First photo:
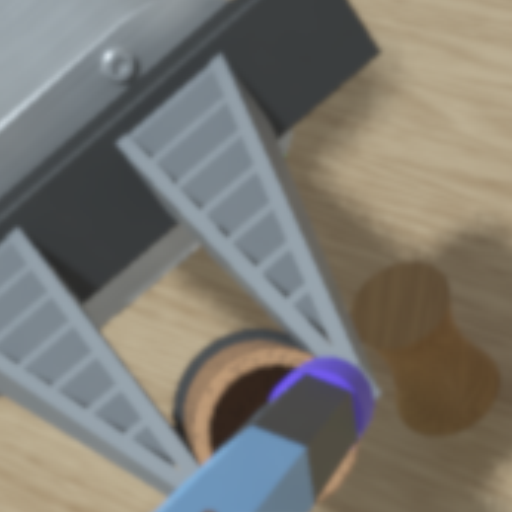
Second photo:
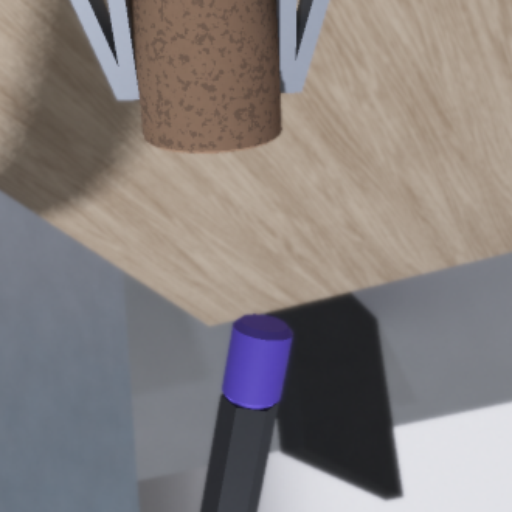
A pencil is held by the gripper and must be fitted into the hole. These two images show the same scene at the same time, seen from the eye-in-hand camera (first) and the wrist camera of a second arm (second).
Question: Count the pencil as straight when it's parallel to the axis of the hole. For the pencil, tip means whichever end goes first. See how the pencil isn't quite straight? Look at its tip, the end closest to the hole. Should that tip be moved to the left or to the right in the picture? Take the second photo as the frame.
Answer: Left
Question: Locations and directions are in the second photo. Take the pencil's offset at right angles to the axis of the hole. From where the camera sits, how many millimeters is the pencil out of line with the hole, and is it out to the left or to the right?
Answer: 5.5 mm, to the right
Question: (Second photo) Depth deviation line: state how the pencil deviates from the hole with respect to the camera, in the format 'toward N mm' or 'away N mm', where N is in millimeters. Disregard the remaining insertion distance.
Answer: toward 2.2 mm
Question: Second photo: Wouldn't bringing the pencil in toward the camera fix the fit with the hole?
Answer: No
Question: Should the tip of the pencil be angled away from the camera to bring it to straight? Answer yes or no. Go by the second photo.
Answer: no
